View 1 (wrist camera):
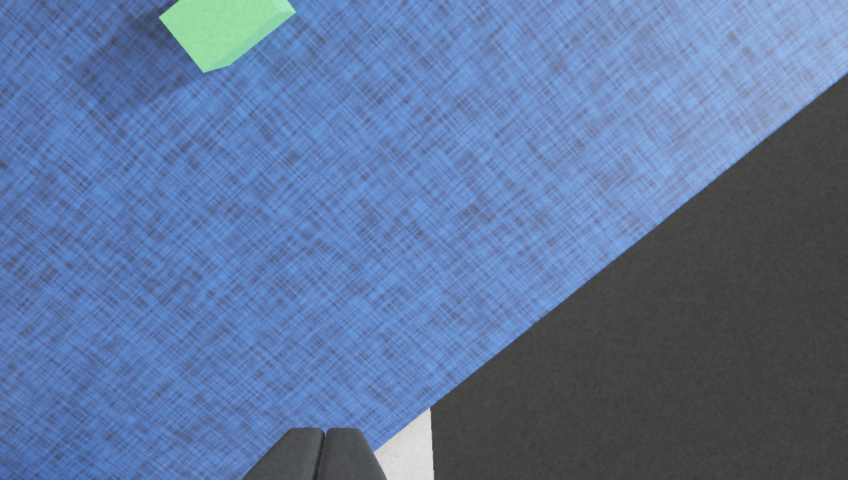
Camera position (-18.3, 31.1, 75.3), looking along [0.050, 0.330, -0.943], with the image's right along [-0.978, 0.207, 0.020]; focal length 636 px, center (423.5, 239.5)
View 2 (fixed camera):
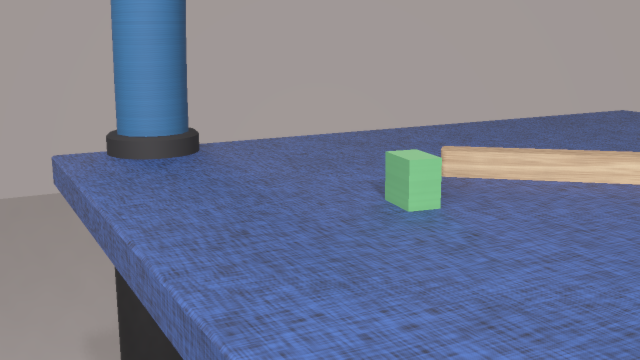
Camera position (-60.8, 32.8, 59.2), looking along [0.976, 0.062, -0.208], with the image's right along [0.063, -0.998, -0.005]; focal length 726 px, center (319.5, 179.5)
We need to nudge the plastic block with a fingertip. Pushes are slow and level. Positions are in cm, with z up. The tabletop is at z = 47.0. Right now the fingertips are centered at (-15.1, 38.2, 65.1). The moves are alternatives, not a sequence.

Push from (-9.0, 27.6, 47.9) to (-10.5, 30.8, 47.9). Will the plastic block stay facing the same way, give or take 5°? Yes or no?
No

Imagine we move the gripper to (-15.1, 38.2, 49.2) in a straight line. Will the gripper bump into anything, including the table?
No

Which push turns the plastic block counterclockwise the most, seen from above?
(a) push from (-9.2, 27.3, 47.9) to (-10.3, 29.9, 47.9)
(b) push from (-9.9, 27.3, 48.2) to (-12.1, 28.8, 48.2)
(a)
